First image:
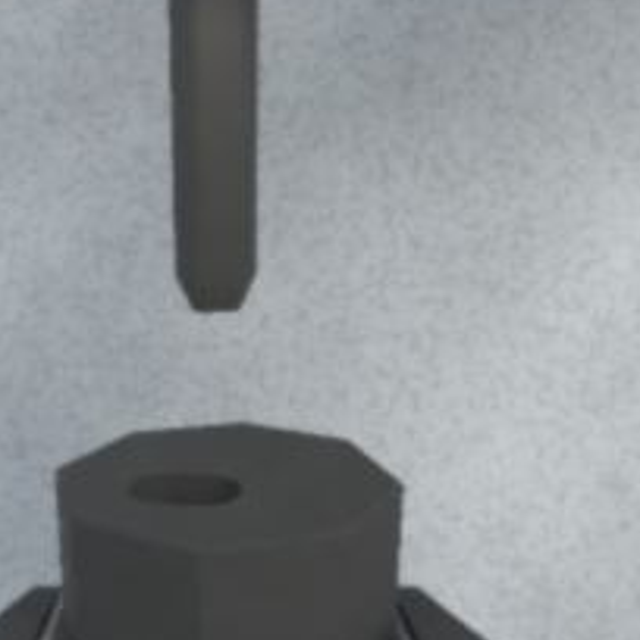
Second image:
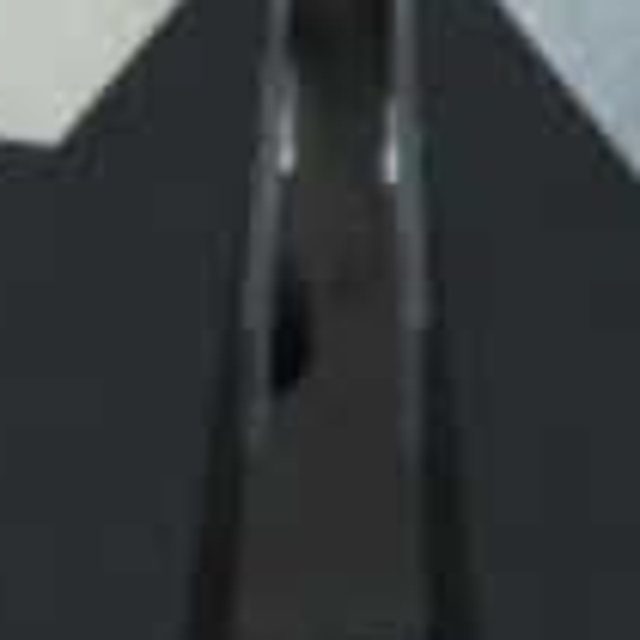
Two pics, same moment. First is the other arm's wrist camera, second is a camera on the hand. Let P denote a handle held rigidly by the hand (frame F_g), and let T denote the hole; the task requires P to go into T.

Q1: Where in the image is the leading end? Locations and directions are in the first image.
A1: (216, 309)
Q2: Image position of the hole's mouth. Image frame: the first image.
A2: (185, 488)
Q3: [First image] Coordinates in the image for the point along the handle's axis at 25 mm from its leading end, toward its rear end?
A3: (214, 63)
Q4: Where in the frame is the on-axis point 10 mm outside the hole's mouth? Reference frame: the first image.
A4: (183, 401)
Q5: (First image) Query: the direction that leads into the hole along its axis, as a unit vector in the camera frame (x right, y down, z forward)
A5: [0.01, 0.95, 0.33]
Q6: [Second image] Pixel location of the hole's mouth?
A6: (261, 327)
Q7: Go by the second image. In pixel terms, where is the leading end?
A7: (336, 270)
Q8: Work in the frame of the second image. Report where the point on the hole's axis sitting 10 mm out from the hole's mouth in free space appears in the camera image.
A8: (258, 281)
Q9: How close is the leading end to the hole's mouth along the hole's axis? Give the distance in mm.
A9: 18.6 mm
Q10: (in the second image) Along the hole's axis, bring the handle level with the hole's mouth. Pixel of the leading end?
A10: (335, 358)
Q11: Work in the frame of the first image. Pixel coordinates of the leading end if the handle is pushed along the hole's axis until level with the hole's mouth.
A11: (217, 469)
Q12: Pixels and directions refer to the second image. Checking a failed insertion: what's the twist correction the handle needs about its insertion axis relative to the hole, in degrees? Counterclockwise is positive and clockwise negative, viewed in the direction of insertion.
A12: -21.1°
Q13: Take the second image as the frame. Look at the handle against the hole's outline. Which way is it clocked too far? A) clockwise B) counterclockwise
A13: B
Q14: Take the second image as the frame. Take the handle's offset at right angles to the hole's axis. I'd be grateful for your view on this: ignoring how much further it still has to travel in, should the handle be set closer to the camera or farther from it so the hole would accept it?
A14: farther
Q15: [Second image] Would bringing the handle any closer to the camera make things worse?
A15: Yes
